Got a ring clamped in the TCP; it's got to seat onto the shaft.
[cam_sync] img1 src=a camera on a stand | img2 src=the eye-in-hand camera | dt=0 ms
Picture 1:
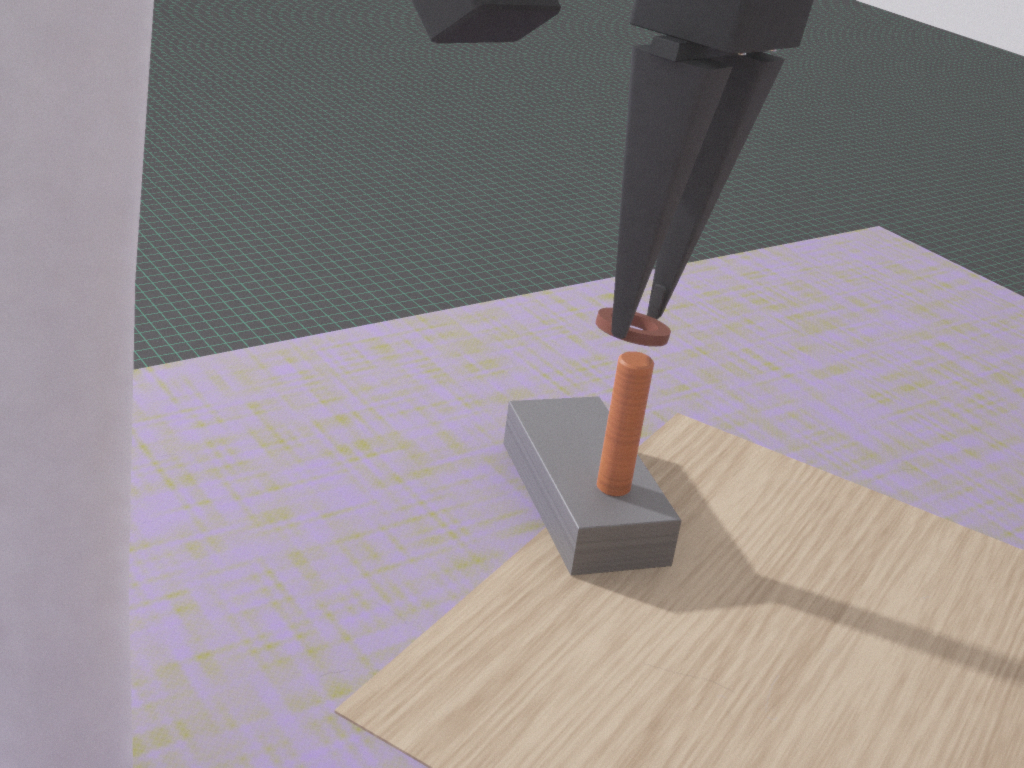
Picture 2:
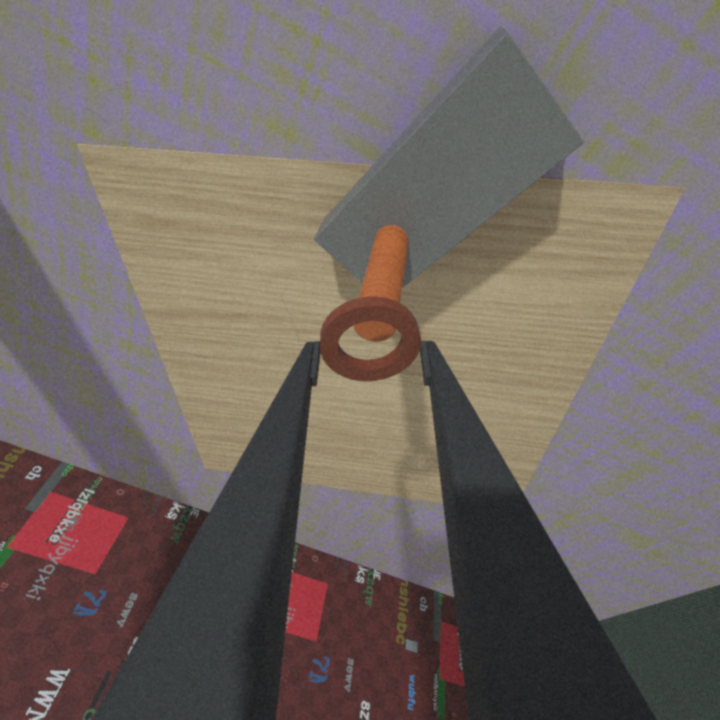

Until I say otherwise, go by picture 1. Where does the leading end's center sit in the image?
(631, 332)

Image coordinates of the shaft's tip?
(636, 358)

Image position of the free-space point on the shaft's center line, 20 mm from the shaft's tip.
(645, 312)

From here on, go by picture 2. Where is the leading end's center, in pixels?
(369, 336)

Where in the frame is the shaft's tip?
(374, 326)

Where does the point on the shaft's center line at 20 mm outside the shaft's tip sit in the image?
(365, 369)

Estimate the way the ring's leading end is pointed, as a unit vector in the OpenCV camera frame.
[-0.06, -0.69, 0.72]

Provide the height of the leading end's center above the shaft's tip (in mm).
10.1 mm

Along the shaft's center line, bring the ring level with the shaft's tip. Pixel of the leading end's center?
(373, 316)

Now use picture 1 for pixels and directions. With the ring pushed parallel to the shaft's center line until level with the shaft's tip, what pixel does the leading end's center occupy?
(627, 355)

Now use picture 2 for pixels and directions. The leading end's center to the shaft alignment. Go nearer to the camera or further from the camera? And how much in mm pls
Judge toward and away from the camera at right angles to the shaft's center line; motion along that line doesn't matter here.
Further, 3.9 mm

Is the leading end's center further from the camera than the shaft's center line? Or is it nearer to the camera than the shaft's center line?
Nearer

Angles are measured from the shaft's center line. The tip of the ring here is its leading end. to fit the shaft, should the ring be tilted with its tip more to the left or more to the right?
right

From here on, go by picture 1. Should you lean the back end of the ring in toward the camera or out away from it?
toward

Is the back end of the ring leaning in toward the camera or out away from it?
away
